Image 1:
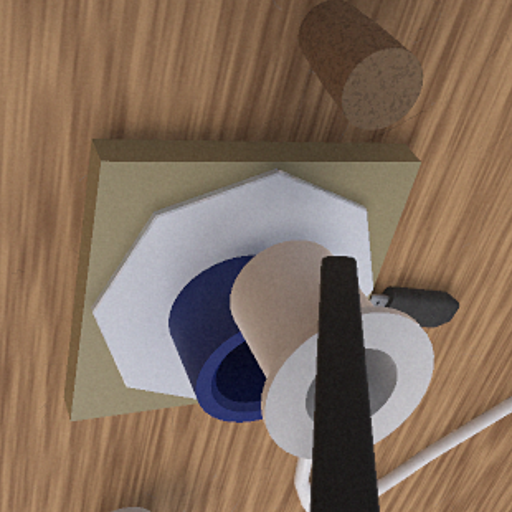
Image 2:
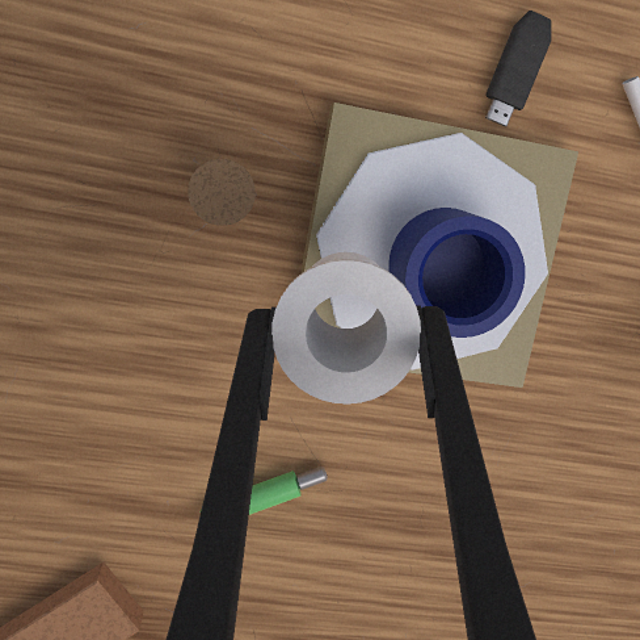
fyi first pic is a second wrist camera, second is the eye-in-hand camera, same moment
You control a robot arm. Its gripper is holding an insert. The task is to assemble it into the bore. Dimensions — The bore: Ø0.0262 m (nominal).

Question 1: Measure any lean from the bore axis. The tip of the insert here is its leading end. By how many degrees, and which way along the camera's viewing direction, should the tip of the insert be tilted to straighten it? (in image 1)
8° toward the camera
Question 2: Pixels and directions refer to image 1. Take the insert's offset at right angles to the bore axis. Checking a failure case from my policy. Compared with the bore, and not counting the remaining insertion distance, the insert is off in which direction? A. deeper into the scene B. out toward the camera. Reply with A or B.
B
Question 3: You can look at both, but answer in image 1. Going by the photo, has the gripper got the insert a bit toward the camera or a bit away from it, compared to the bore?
A bit toward the camera, 36.3 mm.
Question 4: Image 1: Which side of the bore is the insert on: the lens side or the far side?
the lens side
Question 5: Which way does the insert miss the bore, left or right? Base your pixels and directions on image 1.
right
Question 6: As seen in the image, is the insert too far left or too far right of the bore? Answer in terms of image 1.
Too far right
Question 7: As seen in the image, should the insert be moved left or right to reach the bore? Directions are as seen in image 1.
Left
